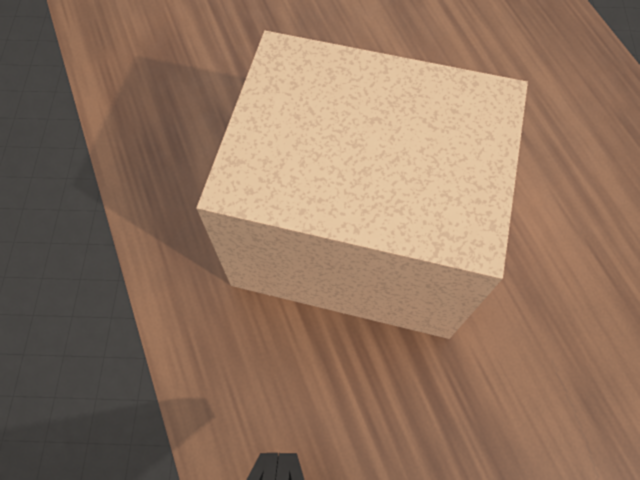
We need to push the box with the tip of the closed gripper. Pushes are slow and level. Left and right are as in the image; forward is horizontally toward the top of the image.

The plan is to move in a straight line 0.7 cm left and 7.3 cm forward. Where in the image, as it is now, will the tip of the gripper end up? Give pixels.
(260, 194)

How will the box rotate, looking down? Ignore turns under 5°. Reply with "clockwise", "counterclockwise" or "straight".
clockwise
